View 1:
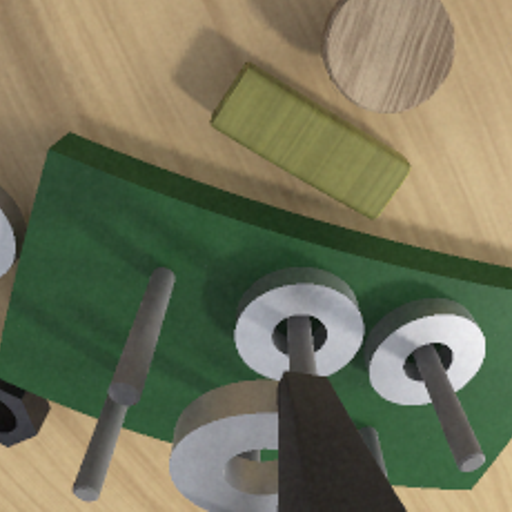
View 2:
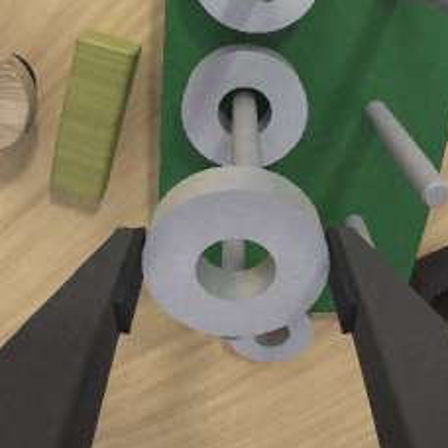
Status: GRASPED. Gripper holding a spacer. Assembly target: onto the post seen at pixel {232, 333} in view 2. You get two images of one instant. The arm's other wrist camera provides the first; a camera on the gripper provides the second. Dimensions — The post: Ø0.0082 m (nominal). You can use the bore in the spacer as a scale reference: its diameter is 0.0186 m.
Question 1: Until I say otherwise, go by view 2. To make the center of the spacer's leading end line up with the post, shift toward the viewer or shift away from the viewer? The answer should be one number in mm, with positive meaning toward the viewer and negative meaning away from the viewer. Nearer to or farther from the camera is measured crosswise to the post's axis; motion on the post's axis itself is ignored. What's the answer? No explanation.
-36
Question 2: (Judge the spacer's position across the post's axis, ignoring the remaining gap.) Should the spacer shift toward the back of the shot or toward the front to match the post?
Toward the back
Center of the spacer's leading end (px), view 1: (262, 439)
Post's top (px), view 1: (123, 396)
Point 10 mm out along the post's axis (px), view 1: (114, 422)
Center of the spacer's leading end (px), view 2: (235, 242)
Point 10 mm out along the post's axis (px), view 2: (232, 357)
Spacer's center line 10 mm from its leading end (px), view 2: (235, 265)
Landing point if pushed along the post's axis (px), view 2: (235, 235)
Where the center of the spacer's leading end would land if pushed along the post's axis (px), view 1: (262, 431)
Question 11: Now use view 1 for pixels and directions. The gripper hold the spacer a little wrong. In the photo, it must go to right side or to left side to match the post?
Left side
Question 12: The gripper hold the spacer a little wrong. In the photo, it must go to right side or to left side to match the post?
Left side
